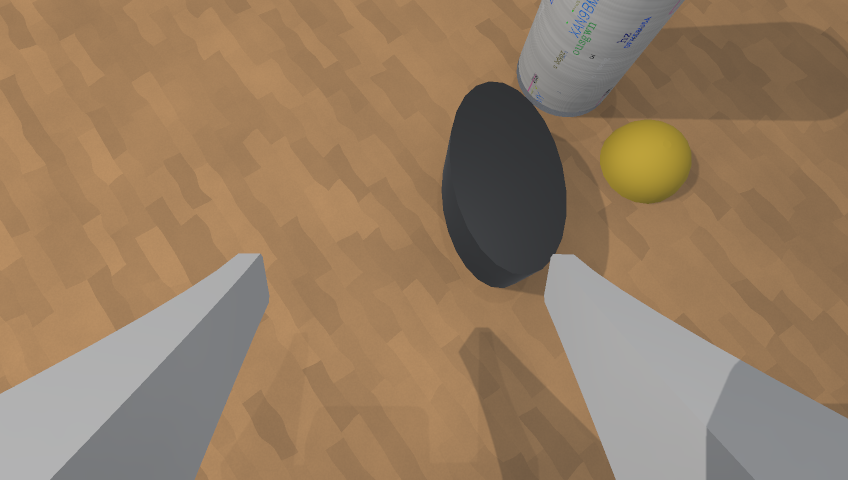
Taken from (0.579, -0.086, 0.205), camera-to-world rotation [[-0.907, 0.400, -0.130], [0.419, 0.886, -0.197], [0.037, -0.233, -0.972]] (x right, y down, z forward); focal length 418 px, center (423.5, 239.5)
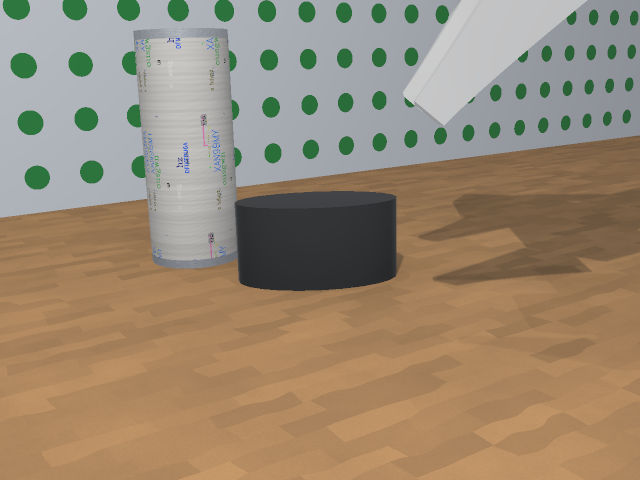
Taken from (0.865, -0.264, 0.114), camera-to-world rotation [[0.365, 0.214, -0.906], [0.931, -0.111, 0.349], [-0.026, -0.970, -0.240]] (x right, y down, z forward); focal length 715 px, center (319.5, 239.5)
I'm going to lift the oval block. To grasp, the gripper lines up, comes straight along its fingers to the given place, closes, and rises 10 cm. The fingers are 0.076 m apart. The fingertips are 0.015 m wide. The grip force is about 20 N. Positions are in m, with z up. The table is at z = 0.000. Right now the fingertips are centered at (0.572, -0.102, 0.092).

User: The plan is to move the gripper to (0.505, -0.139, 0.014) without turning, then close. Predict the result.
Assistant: It's held firmly, and lifts cleanly.

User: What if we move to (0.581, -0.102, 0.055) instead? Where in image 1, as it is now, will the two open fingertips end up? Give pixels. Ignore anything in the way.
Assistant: (277, 302) and (491, 302)

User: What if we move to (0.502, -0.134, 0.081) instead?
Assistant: (445, 106) and (669, 110)

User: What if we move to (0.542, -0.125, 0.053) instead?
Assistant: (355, 202) and (553, 204)

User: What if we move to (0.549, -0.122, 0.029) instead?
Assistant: (349, 234) and (523, 235)

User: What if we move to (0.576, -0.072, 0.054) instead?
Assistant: (323, 373) and (543, 372)

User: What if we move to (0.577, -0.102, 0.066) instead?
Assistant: (279, 294) and (509, 294)

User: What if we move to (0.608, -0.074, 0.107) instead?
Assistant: (127, 453) and (486, 448)

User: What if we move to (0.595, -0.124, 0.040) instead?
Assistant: (235, 267) and (428, 267)
